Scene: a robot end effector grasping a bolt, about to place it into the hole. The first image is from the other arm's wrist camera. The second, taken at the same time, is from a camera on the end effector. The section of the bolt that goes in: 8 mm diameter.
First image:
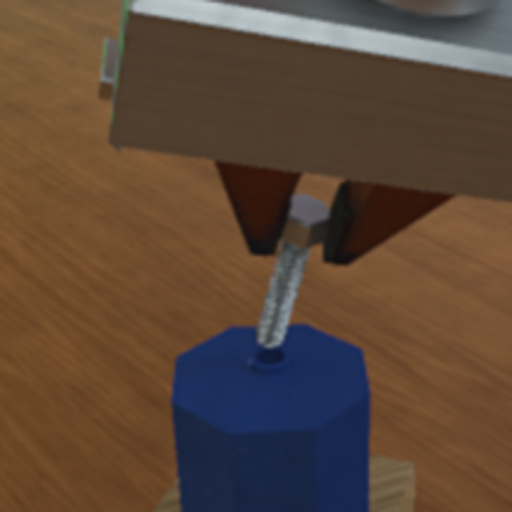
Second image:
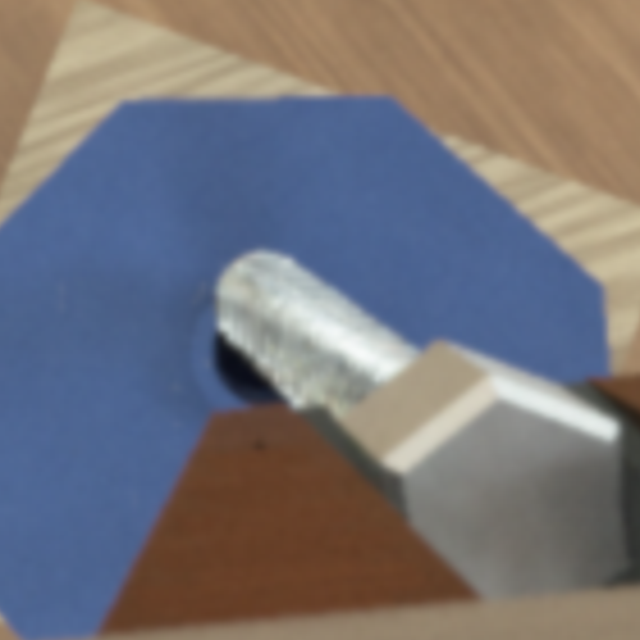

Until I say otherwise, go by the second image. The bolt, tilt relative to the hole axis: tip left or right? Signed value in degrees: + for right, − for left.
-13

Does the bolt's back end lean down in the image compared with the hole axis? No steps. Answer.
Yes

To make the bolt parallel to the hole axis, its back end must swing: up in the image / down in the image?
Up

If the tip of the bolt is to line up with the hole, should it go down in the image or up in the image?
Down

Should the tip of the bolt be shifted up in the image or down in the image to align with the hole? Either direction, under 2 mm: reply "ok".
Down

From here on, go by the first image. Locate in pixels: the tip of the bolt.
(268, 338)

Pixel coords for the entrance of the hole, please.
(269, 356)

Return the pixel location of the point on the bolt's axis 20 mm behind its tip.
(283, 286)

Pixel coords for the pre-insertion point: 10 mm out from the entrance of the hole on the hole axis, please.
(268, 326)

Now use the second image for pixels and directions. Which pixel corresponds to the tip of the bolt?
(262, 300)

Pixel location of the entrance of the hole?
(264, 354)

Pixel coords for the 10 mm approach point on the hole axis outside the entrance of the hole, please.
(268, 358)

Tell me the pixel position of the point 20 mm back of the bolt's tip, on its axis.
(342, 369)

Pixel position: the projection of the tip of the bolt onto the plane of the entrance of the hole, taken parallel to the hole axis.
(261, 300)

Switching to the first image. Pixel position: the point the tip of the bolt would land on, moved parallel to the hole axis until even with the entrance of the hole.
(269, 348)

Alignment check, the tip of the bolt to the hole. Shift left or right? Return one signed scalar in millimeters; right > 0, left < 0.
0.1
